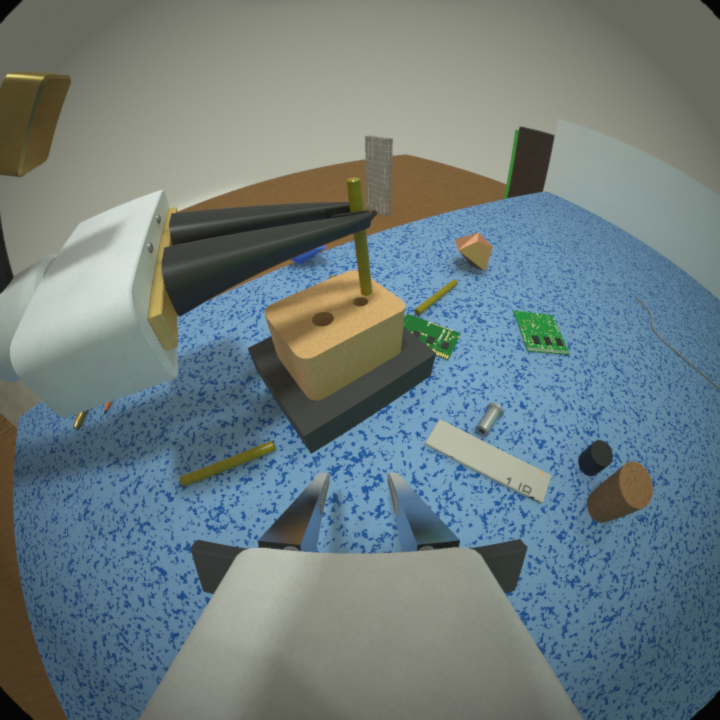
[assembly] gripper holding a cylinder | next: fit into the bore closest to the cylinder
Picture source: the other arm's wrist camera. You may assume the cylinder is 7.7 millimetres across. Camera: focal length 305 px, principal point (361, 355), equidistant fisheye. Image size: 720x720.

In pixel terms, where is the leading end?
(366, 293)

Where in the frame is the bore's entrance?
(360, 301)

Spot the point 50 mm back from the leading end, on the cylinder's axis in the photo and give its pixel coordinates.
(358, 221)

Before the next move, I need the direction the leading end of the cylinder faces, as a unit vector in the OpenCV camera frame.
[0.10, 0.71, 0.70]

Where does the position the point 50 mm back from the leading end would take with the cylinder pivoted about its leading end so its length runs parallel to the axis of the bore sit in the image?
(365, 222)

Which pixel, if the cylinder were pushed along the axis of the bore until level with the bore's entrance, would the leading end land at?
(366, 299)

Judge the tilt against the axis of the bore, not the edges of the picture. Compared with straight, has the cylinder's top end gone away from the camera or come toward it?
Away

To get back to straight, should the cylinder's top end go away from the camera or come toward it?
Toward

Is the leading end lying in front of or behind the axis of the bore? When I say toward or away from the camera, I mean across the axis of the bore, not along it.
Behind

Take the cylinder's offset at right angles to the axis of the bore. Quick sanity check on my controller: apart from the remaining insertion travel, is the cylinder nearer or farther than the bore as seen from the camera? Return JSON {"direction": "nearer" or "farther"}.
{"direction": "farther"}

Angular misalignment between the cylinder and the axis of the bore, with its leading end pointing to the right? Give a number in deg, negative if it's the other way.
5

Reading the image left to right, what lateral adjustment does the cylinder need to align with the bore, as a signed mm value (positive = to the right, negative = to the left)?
-4 mm

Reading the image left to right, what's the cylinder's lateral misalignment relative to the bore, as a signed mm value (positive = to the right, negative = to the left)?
+4 mm
